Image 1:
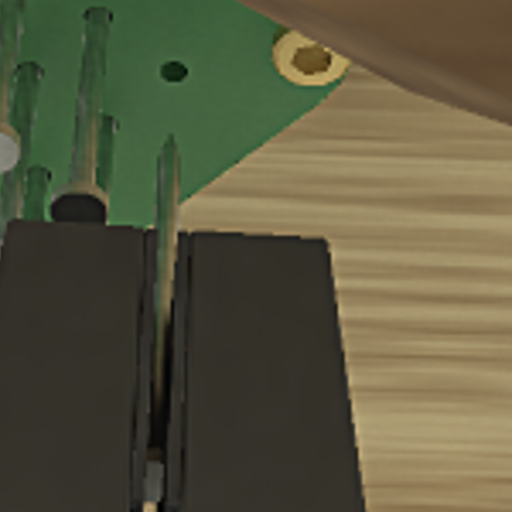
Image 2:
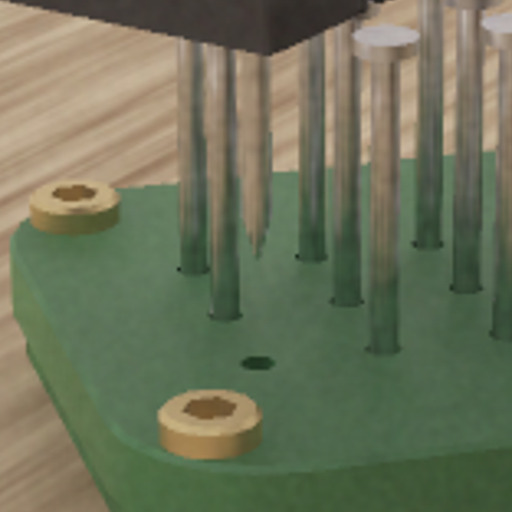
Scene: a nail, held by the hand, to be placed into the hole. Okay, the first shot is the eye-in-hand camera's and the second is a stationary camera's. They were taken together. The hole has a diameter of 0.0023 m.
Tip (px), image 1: (170, 134)
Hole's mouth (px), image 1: (173, 72)
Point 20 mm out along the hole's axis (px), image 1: (164, 263)
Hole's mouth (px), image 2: (258, 363)
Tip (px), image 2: (257, 258)
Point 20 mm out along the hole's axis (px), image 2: (255, 58)
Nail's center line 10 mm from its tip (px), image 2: (256, 105)
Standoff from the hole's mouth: 7 mm
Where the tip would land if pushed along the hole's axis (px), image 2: (258, 363)
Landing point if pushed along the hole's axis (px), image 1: (173, 72)
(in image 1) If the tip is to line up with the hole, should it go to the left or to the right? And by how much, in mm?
0 mm
